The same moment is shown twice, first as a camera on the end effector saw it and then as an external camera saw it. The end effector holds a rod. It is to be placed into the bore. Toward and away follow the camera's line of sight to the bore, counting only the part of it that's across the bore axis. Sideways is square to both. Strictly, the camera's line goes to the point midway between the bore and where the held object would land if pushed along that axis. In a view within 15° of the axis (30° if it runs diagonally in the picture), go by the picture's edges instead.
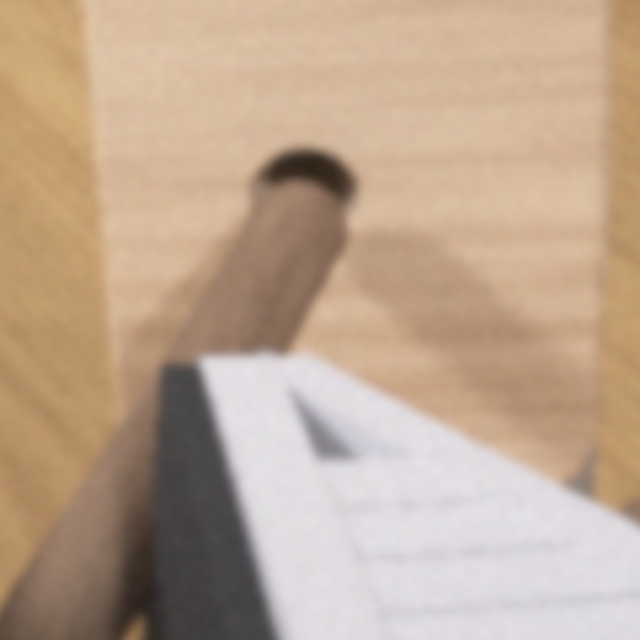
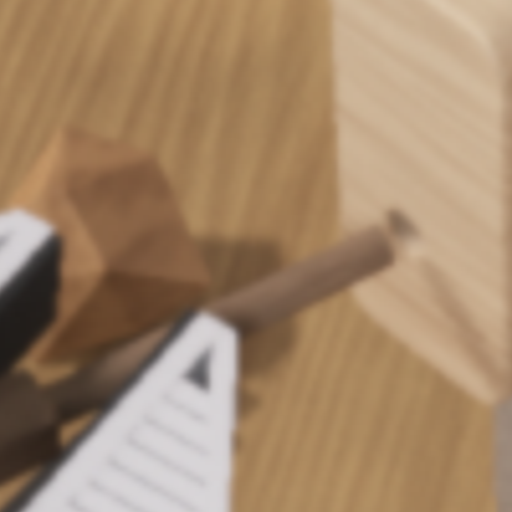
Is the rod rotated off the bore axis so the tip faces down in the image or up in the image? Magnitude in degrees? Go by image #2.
down, 11.2°

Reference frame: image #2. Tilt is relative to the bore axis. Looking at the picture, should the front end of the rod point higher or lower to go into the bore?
higher

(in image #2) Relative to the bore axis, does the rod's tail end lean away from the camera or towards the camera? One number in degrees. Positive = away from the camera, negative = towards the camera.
8.9

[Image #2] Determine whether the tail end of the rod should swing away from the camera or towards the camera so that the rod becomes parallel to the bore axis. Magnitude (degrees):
towards, 8.9°

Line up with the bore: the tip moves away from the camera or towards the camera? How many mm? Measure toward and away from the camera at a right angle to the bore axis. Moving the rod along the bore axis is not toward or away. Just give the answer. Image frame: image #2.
away, 0.2 mm

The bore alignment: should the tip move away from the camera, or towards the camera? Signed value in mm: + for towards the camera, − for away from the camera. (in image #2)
-0.2

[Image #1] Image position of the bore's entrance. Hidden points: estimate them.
(305, 199)

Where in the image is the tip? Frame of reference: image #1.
(302, 224)

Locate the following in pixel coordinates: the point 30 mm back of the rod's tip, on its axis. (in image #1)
(79, 597)

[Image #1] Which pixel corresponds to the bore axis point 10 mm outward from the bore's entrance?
(296, 298)

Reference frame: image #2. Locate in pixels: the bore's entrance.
(404, 230)

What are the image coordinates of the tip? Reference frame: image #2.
(384, 245)

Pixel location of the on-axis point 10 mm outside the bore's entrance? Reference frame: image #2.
(338, 281)

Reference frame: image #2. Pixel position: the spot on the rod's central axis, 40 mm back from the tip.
(58, 404)

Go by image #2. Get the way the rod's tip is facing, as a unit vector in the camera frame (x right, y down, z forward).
[0.84, -0.41, 0.36]

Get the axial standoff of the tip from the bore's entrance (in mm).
3.1 mm

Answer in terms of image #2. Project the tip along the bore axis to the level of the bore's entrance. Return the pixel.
(404, 229)

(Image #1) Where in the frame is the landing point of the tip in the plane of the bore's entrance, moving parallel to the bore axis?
(305, 195)

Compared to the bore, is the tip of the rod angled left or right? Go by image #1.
Right.

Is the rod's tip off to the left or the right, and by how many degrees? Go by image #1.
The right, 13.9°
